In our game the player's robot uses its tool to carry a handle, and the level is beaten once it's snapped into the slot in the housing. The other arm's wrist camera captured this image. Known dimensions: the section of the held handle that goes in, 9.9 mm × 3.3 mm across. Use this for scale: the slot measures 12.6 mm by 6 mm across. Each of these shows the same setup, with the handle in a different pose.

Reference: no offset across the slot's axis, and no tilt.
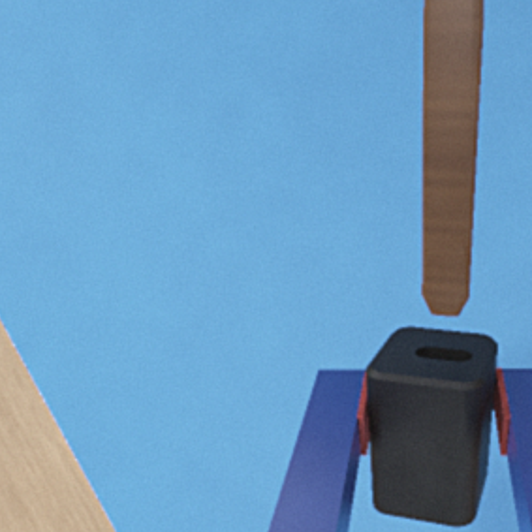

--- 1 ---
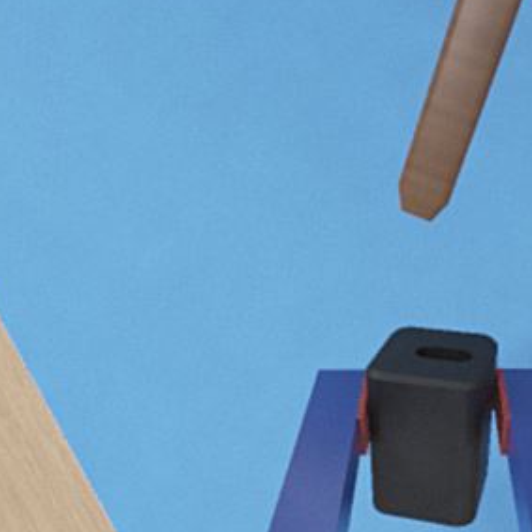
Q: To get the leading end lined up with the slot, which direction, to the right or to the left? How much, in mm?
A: 6.0 mm right
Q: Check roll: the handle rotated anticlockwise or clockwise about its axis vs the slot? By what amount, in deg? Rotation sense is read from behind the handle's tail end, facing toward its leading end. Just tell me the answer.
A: 4° anticlockwise
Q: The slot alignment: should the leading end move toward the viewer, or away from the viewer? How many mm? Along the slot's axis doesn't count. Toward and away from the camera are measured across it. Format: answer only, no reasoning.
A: 2.3 mm away
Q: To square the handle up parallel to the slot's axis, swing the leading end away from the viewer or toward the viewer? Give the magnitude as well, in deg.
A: 5° away
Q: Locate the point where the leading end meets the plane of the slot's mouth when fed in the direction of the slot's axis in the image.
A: (415, 358)

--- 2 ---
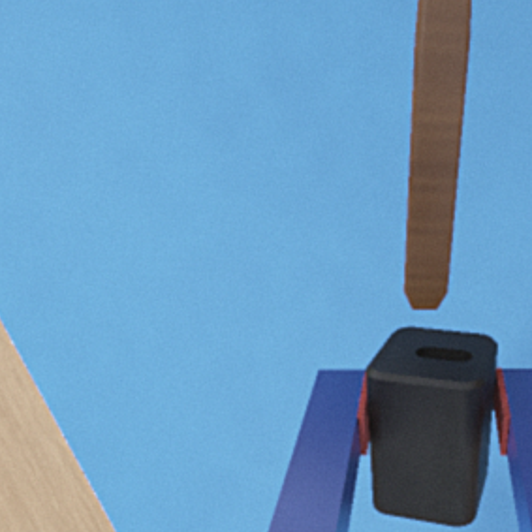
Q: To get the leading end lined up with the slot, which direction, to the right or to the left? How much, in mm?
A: 4.4 mm right
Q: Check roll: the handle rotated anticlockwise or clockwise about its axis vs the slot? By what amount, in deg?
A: 22° anticlockwise
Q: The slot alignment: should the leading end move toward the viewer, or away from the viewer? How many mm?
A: 9.7 mm toward
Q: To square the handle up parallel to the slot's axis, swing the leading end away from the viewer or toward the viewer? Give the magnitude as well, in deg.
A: 1° toward
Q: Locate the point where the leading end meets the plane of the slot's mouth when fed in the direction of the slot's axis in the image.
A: (424, 335)

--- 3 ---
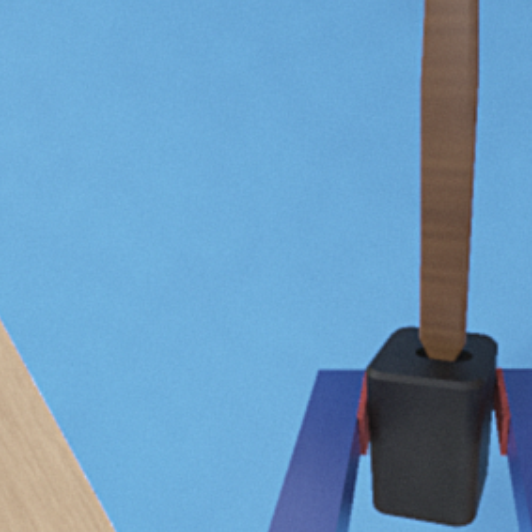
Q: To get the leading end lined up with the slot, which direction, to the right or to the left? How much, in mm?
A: 0.3 mm right
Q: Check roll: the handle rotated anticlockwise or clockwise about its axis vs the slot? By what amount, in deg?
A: 3° clockwise
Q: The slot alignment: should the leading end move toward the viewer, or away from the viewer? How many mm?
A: 2.1 mm away
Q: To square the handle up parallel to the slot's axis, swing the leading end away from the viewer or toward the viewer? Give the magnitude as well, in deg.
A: 0°
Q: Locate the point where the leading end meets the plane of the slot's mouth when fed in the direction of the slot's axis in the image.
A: (442, 358)

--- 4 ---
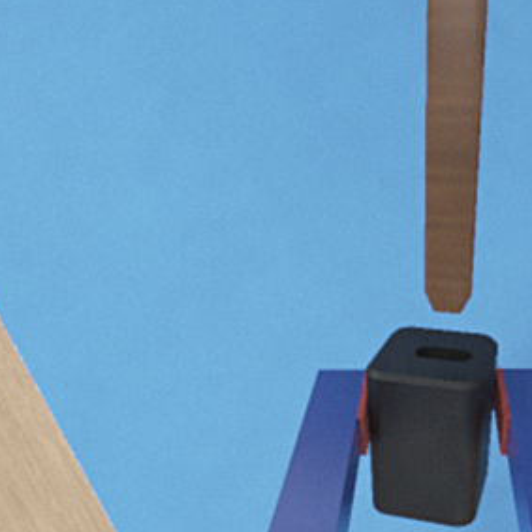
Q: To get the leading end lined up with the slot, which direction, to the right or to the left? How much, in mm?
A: 0.5 mm left
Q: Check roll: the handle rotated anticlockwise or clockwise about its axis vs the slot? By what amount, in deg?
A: 0°
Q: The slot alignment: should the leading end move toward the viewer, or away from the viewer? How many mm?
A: 0.3 mm toward
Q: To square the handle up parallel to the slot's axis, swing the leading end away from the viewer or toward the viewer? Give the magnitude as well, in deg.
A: 0°
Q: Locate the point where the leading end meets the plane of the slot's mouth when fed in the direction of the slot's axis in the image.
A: (446, 353)

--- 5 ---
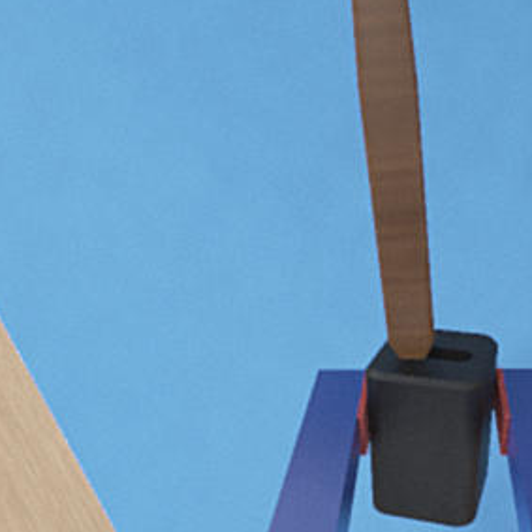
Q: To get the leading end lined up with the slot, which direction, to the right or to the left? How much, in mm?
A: 6.6 mm right
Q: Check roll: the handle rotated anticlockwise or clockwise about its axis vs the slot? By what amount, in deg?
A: 9° anticlockwise
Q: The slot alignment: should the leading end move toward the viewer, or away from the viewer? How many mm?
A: 2.3 mm away
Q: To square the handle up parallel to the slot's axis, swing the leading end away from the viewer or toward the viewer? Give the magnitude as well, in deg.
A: 2° toward
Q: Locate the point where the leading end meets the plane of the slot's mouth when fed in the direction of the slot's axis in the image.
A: (412, 358)

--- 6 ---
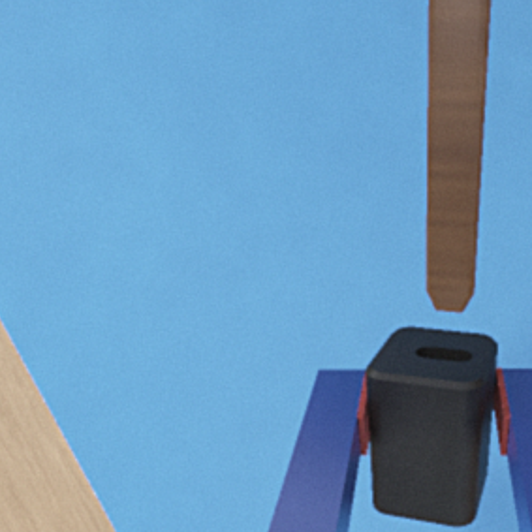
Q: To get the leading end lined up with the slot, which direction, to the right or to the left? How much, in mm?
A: 0.9 mm left
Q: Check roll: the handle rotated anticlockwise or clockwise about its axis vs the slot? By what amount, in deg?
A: 2° anticlockwise
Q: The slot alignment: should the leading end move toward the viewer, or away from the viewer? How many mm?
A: 1.4 mm away
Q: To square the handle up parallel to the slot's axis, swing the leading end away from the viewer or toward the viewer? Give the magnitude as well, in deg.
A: 0°
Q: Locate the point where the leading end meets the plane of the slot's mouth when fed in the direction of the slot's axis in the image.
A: (447, 356)

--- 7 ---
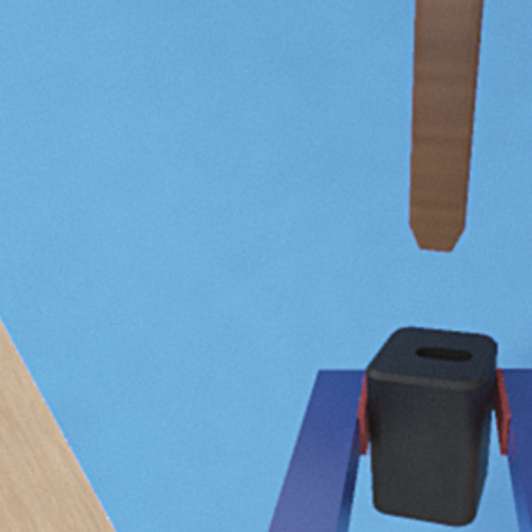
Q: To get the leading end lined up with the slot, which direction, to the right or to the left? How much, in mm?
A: 2.1 mm right
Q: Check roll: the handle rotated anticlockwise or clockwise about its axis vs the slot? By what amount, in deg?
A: 2° anticlockwise
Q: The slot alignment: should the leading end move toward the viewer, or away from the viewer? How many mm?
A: 11.5 mm away
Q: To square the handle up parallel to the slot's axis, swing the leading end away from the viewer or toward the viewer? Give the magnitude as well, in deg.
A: 0°
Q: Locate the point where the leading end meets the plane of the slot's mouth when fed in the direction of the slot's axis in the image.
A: (433, 378)
